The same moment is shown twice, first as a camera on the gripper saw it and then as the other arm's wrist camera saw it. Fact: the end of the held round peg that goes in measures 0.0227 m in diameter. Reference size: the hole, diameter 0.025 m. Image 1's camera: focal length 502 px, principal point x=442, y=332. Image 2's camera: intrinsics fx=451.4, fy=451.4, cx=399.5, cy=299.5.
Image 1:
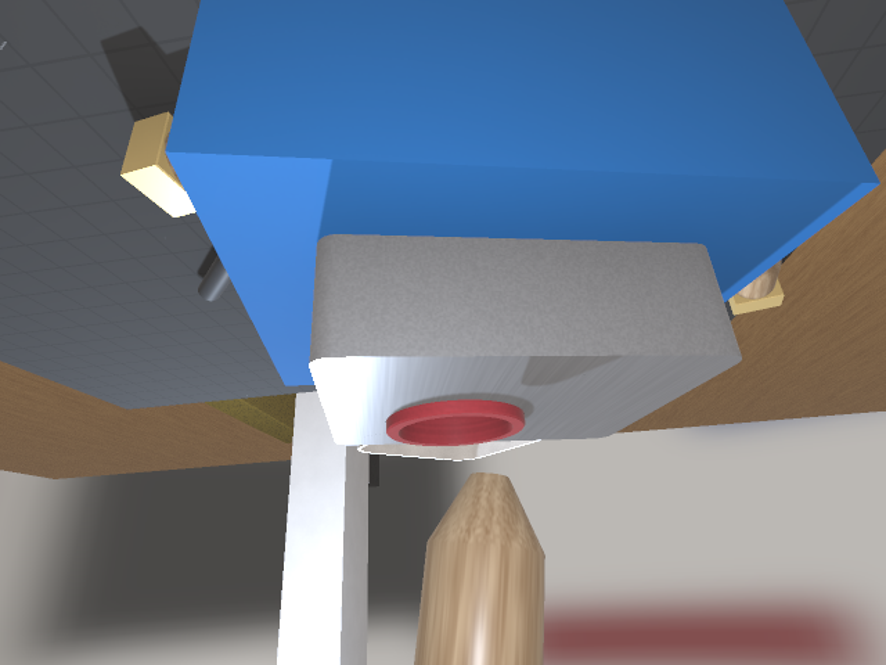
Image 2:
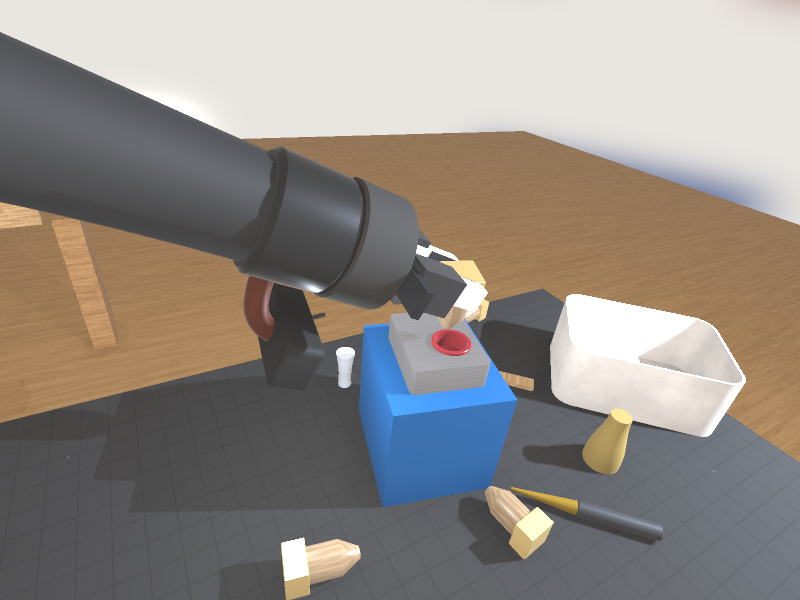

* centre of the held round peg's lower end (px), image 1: x=489, y=476
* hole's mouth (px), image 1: x=455, y=431
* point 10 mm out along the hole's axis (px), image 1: x=458, y=479
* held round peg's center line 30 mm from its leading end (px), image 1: x=479, y=647
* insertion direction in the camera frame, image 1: [-0.05, -0.91, 0.42]
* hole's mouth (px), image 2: x=451, y=340
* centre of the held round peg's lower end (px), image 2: x=446, y=325
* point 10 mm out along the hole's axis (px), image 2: x=453, y=329
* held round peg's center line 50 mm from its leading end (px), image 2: x=462, y=272
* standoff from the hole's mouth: 10.2 mm
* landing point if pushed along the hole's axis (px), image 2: x=444, y=336
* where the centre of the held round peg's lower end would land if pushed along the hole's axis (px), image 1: x=485, y=427
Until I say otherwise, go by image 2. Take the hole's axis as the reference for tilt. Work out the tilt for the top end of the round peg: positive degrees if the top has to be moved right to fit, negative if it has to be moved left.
-5°
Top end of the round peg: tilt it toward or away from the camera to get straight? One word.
away
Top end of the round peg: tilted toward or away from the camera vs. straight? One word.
toward
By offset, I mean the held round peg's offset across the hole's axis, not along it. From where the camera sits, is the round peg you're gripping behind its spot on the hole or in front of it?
Behind
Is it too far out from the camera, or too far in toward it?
Too far out from the camera, 3.8 mm.
